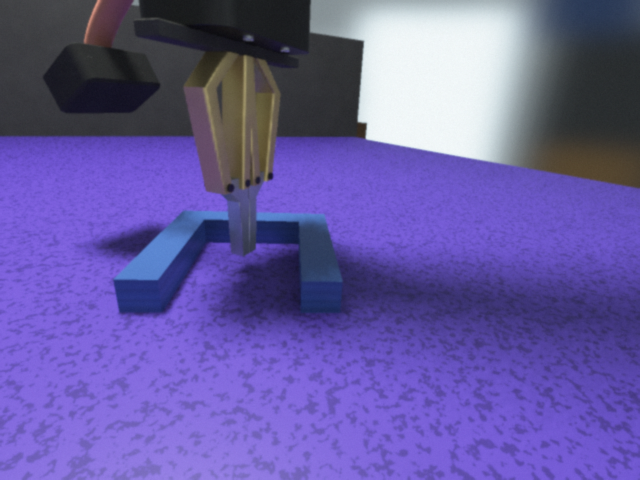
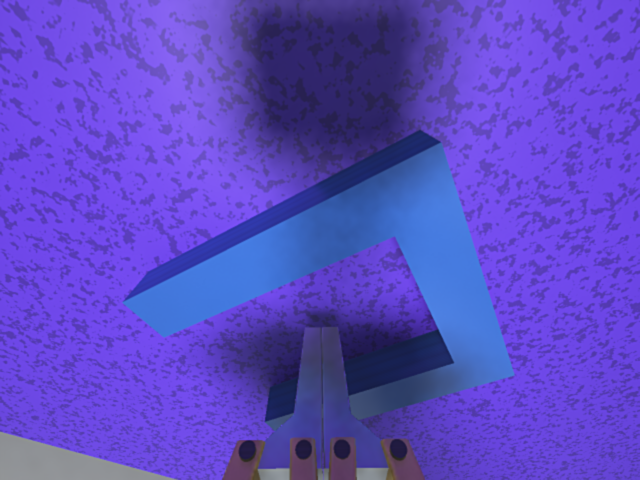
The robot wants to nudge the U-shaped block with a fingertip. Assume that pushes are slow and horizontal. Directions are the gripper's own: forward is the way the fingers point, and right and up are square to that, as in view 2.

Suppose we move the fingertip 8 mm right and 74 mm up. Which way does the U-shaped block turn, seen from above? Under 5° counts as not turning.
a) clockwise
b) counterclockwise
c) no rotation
a
